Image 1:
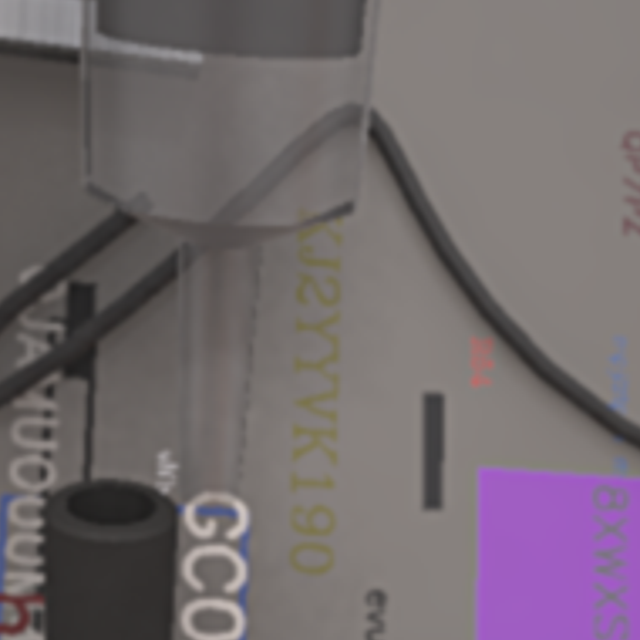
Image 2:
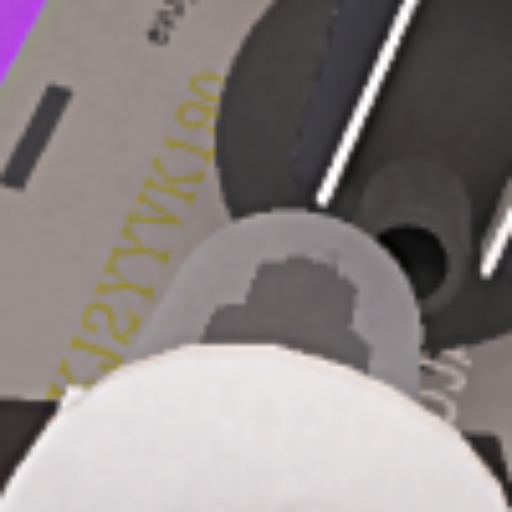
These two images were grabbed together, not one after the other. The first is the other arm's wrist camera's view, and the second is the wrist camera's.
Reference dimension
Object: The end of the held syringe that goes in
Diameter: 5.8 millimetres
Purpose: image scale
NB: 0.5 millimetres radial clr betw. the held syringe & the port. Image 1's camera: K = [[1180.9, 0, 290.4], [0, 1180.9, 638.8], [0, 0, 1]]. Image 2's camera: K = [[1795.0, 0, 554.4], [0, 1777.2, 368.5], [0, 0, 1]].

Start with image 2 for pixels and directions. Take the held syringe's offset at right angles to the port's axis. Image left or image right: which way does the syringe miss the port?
Image left

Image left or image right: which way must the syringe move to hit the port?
Image right

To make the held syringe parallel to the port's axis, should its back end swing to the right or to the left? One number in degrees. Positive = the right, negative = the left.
-1
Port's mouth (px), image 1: (111, 505)
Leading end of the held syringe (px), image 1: (209, 494)
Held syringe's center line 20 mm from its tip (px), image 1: (221, 225)
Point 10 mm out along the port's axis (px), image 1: (113, 375)
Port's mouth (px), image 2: (407, 263)
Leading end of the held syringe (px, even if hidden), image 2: (314, 258)
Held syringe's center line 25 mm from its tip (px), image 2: (289, 346)
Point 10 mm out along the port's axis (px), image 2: (402, 295)
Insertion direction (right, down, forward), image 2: [-0.04, -0.31, 0.95]
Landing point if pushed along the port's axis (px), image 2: (315, 257)
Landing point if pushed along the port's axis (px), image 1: (209, 496)

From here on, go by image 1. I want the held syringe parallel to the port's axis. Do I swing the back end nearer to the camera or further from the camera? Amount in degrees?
0 degrees

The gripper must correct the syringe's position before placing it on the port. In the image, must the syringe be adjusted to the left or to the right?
To the left
